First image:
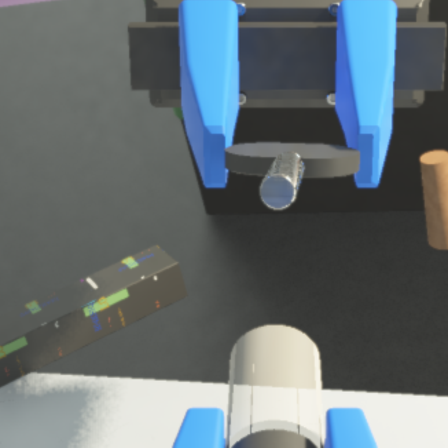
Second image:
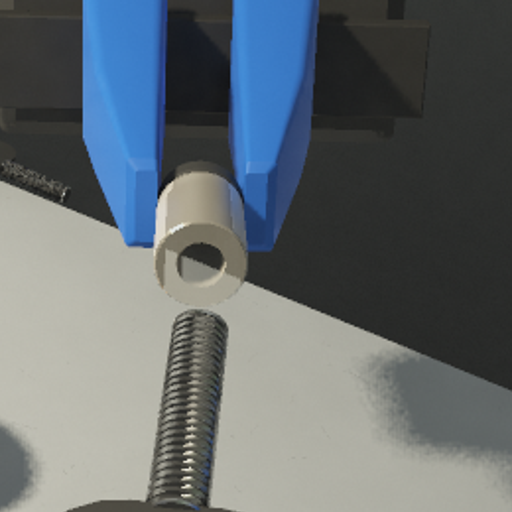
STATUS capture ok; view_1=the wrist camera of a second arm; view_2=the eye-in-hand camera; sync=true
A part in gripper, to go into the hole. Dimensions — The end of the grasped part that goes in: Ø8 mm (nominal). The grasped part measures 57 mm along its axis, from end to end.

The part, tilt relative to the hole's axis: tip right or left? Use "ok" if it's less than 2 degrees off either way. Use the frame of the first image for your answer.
left
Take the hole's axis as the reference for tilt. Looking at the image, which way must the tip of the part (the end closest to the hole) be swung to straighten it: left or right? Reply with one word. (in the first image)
right
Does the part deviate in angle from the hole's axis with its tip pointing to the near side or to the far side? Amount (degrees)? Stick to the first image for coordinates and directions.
20 degrees to the near side
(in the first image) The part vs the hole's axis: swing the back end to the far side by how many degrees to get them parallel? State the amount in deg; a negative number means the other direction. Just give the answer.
-20
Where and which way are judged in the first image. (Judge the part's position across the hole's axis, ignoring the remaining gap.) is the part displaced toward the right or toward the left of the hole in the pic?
toward the right
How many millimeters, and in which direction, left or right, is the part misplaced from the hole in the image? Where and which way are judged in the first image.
0.6 mm, right
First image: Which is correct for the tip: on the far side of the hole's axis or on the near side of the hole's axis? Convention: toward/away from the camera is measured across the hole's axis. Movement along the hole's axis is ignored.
near side
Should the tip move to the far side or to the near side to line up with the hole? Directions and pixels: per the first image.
far side
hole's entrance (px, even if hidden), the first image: x=274, y=359
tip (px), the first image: x=277, y=191
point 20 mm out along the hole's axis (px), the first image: x=274, y=292
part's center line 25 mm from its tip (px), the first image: x=286, y=171
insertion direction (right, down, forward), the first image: [0.00, 0.44, -0.90]
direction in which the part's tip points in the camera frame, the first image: [-0.09, 0.12, -0.99]
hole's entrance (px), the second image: x=200, y=265
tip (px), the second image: x=200, y=327
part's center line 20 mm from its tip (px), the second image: x=186, y=440
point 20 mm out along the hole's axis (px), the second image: x=201, y=317
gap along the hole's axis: 43.1 mm
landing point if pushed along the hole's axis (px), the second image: x=199, y=211
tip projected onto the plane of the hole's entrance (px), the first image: x=278, y=316
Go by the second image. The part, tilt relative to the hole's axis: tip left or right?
right
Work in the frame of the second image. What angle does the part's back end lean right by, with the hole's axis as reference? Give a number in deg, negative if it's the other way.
-6
